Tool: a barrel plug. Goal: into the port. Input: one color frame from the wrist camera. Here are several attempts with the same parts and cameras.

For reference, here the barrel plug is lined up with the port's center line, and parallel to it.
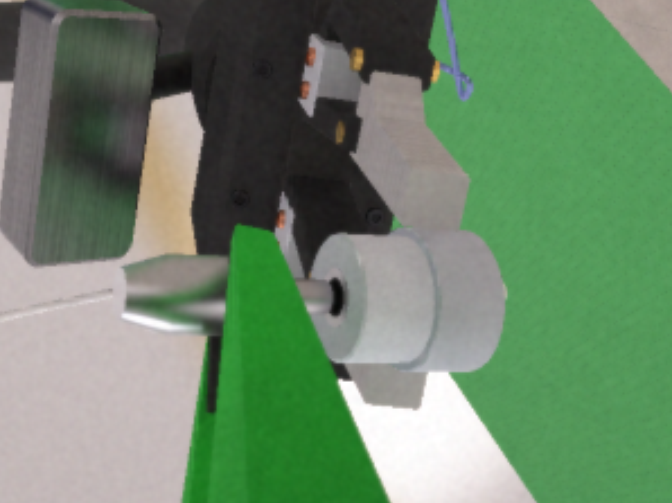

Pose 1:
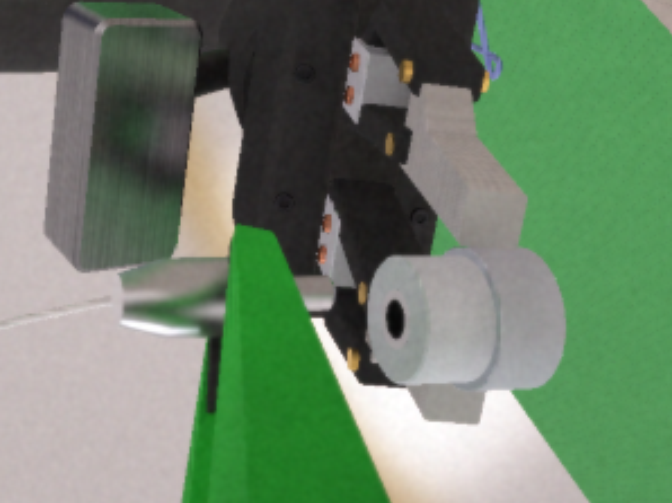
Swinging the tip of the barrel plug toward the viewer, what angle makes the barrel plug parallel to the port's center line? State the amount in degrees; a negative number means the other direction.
-1
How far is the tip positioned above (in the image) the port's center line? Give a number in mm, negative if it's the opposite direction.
4
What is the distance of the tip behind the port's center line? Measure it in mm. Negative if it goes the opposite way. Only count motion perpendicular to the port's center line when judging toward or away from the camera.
1
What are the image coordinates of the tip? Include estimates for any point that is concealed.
[330, 292]
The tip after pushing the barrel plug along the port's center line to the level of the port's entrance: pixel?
[390, 291]
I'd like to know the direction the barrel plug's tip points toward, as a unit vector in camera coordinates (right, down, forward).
[0.94, 0.04, 0.33]

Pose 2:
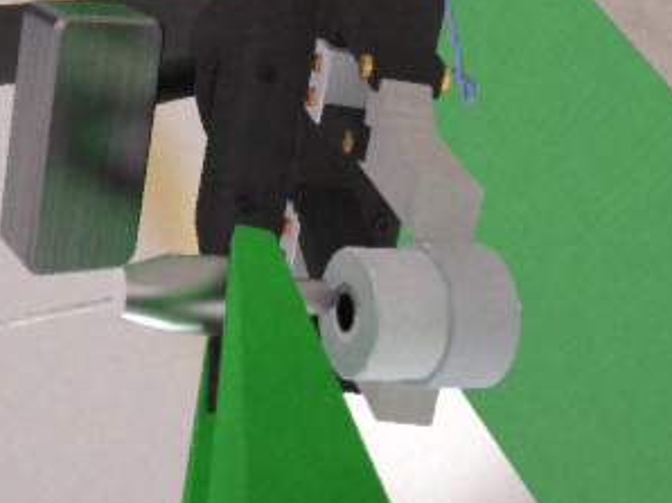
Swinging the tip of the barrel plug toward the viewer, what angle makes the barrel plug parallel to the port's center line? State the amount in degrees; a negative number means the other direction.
0
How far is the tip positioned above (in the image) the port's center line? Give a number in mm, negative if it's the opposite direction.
2
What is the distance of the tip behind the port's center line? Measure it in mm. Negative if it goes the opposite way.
4
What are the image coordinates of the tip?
[329, 297]
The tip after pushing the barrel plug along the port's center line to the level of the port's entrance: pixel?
[334, 297]
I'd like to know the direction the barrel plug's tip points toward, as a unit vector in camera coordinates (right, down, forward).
[0.93, 0.10, 0.36]

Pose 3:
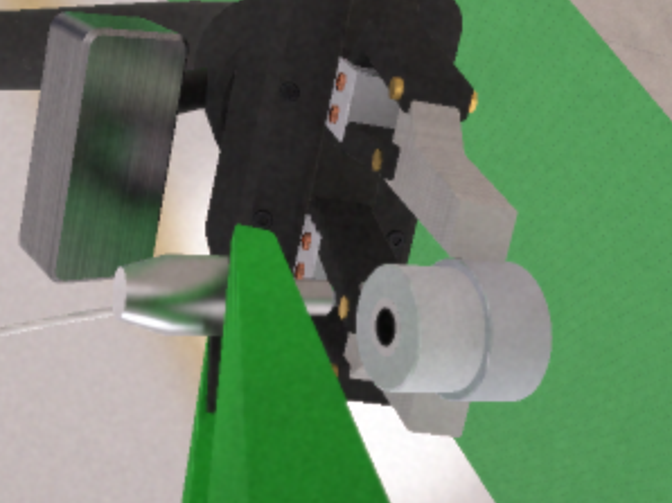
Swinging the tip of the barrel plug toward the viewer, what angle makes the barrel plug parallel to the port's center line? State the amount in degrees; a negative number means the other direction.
-2
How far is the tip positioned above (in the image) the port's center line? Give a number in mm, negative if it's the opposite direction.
4
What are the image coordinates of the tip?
[329, 297]
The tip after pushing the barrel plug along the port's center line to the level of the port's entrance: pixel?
[386, 299]
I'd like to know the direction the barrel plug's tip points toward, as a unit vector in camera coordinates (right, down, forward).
[0.93, 0.10, 0.36]

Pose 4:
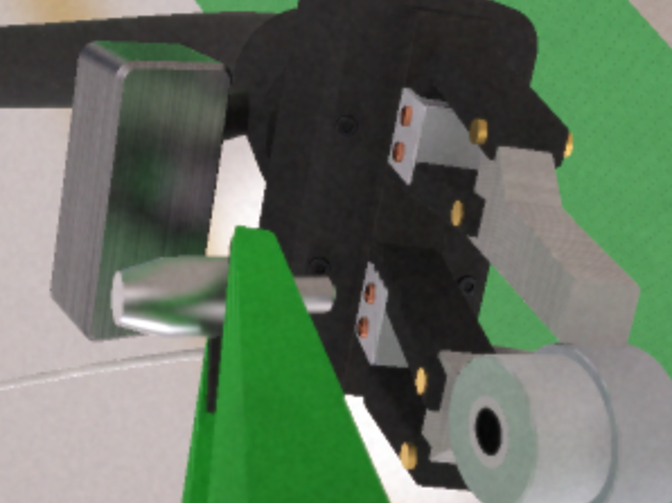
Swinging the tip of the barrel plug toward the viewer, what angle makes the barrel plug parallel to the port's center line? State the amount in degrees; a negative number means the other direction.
-2
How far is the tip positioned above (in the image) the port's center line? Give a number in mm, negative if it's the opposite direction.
19
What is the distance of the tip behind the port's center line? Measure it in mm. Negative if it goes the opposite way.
24
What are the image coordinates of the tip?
[330, 293]
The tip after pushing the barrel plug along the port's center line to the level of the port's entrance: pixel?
[392, 294]
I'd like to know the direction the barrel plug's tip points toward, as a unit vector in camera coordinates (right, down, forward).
[0.94, 0.06, 0.33]

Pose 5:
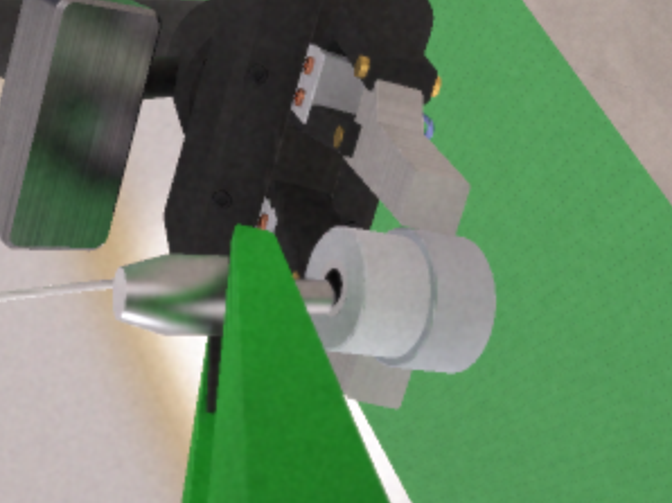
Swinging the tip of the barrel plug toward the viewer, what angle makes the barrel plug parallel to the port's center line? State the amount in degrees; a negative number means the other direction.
-4
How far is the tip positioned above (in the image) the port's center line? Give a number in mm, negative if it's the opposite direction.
-2
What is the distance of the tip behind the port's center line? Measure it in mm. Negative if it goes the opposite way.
-3
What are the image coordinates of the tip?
[329, 297]
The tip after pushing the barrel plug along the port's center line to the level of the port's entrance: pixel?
[341, 298]
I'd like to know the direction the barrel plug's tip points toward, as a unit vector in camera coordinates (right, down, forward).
[0.93, 0.10, 0.36]

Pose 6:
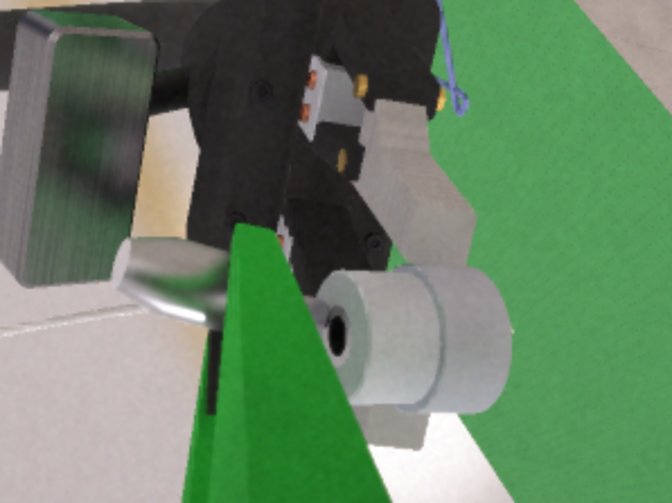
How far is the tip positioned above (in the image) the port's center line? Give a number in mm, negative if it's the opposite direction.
3
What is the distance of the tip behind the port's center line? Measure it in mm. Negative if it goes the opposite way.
3
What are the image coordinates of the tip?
[324, 318]
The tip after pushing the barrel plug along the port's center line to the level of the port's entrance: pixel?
[327, 318]
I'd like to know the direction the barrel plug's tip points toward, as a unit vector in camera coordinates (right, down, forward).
[0.90, 0.31, 0.30]

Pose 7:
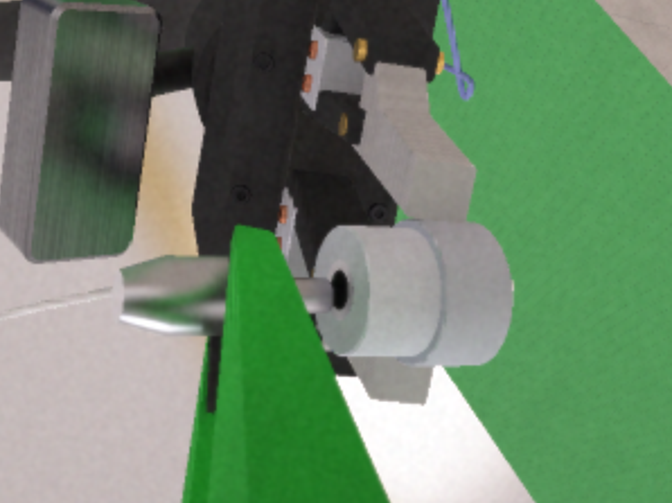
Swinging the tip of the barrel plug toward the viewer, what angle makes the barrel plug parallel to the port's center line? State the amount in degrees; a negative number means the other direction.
-2
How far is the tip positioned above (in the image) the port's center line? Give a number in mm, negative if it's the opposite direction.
-1
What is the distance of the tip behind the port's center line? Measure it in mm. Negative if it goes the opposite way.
3
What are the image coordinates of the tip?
[330, 295]
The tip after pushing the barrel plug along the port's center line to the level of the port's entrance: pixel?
[331, 295]
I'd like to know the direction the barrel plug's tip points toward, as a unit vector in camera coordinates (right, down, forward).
[0.94, 0.07, 0.33]
